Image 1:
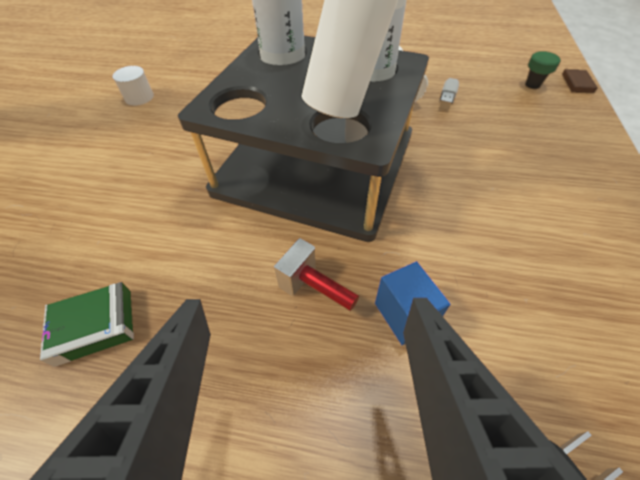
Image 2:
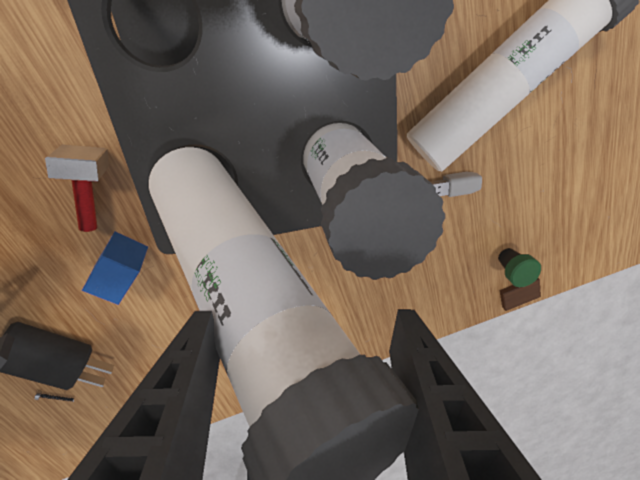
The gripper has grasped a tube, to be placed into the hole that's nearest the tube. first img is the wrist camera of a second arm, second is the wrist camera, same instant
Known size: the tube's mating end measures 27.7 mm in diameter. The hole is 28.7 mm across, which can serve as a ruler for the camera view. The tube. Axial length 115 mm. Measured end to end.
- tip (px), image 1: (330, 105)
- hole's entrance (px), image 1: (340, 123)
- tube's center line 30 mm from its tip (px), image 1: (350, 36)
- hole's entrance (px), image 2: (198, 182)
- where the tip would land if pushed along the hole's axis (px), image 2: (189, 172)
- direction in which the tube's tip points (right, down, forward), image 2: [-0.48, -0.56, 0.67]
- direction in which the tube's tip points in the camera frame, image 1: [-0.27, 0.72, 0.64]
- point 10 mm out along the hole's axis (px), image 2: (196, 192)
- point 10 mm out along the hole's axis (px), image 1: (341, 104)

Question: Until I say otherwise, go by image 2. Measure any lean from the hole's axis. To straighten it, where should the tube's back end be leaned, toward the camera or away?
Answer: It should be leaned toward the camera.

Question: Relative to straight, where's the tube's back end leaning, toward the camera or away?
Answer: It's leaning away from the camera.
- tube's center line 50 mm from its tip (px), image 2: (233, 261)
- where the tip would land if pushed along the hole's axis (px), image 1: (329, 123)

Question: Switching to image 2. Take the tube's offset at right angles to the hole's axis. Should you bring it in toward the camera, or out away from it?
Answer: Out away from it

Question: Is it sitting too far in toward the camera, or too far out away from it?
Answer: Too far in toward the camera

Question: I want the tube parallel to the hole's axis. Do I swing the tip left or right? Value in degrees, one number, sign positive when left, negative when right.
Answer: -20

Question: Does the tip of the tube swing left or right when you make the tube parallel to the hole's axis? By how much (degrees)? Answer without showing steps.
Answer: right, 20°
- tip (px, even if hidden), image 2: (187, 181)
